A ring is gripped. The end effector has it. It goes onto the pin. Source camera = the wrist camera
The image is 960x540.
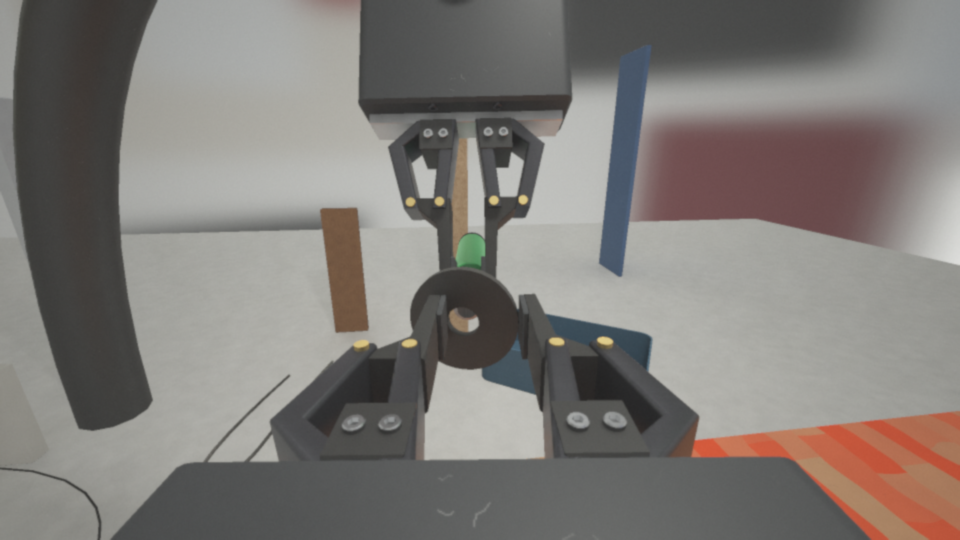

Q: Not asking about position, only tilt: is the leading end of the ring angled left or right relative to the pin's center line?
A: right
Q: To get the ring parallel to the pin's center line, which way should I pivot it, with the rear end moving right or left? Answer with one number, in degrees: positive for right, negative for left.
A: +10
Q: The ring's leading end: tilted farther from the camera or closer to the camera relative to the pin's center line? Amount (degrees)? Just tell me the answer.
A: closer, 1°
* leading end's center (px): (464, 317)
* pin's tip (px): (467, 309)
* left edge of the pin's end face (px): (457, 308)
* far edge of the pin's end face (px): (466, 318)
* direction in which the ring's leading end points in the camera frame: [0.17, -0.32, 0.93]
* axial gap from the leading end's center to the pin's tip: 0.0095 m
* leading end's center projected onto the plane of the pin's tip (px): (465, 308)
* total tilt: 10°
